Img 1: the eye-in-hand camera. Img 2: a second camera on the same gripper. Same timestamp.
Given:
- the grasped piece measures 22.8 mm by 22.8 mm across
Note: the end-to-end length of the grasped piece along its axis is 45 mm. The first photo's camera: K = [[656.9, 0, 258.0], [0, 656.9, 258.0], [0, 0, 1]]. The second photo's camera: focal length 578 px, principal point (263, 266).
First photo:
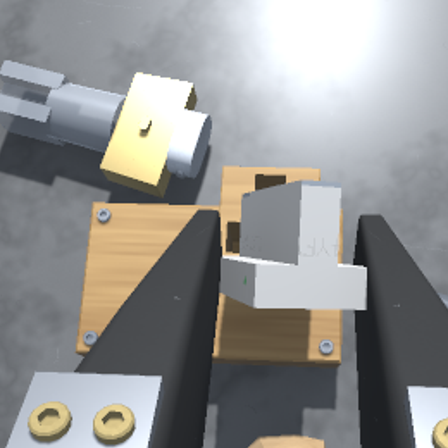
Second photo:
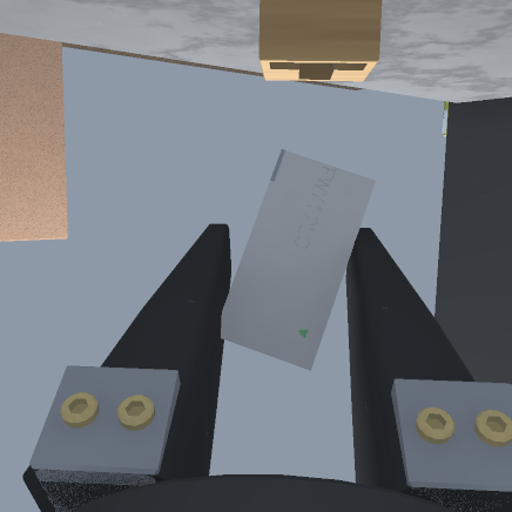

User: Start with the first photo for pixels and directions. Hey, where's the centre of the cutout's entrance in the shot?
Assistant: (269, 213)

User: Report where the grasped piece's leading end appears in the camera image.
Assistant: (254, 241)

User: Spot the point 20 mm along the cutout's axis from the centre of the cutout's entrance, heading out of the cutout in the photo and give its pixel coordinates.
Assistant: (267, 188)

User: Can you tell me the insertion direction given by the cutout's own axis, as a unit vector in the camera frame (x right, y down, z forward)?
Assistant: [0.04, 0.26, 0.96]

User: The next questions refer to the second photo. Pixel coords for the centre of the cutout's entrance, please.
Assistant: (316, 71)

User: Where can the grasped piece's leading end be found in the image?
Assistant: (324, 179)

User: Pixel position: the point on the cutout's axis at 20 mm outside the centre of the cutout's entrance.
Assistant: (313, 146)

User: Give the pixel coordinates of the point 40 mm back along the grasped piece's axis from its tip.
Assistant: (270, 331)

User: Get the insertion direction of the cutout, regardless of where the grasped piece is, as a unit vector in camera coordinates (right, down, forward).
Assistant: [0.02, -0.99, -0.15]

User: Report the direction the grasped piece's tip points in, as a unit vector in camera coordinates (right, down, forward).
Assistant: [0.34, -0.93, 0.13]

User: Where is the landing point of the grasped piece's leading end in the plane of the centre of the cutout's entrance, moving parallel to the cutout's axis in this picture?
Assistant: (328, 58)

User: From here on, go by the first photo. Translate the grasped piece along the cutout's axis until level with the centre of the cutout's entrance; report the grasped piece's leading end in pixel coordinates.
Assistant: (259, 270)

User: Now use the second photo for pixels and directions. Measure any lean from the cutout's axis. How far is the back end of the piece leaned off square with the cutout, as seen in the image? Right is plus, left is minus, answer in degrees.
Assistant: -17°

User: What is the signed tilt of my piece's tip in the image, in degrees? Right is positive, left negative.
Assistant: 17°

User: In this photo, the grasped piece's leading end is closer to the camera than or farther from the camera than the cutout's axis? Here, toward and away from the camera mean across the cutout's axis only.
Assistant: closer

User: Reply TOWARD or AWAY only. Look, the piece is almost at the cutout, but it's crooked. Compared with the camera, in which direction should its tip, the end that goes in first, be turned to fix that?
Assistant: TOWARD

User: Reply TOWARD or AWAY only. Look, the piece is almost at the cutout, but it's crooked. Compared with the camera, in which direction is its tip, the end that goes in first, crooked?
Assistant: AWAY

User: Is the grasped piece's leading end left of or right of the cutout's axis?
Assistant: right

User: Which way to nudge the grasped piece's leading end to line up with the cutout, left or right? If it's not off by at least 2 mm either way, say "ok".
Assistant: left

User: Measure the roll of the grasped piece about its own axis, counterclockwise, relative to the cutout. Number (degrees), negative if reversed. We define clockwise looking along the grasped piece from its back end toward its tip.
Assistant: +2

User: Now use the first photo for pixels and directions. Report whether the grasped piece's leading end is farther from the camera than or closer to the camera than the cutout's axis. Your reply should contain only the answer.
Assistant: closer

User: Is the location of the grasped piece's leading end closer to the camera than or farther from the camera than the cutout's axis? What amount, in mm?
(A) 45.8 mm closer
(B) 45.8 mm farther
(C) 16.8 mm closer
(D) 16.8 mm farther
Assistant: C

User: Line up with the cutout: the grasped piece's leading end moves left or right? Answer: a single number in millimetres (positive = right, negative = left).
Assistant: +4.7

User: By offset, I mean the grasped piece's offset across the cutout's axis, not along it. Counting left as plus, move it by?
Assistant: -4.7 mm

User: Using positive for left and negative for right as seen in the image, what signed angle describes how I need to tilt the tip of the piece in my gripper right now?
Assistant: -15°

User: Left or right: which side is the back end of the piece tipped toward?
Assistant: Right
